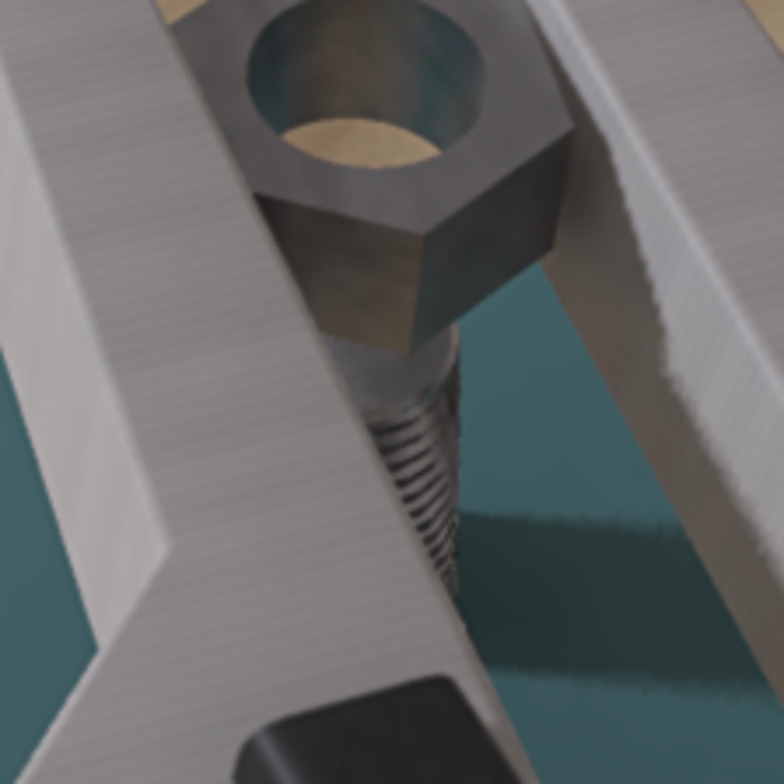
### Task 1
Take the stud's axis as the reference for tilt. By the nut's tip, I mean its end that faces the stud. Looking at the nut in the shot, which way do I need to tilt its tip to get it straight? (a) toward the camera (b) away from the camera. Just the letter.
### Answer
b
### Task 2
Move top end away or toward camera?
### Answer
toward
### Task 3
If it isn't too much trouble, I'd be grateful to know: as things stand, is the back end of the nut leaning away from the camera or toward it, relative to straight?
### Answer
Away
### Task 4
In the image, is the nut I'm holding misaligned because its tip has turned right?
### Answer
No
